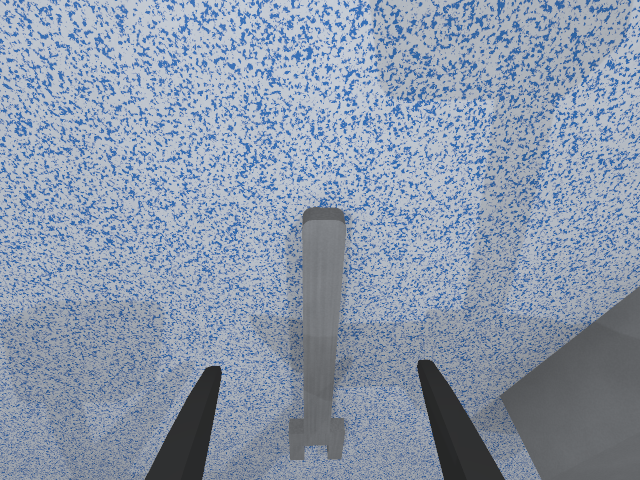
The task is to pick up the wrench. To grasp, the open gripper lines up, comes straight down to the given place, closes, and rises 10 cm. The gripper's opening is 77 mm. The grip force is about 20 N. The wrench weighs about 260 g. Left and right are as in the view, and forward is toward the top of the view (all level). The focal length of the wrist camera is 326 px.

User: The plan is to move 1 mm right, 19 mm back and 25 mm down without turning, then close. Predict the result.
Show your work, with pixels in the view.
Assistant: Open fingertips: (242, 345) and (399, 341)
Their height above the table: 7 mm
Way in: clear.
The fingers overlap it by 3 mm from their tips.
Width at the pads: 15 mm
Once gripped, the pads press on it head-on.
Weight: about 260 g
Center of mass: (318, 379), 33 mm horizontally from the middle of where it's gripped
The pads can hold that.
Answer: It's held firmly, and lifts cleanly.
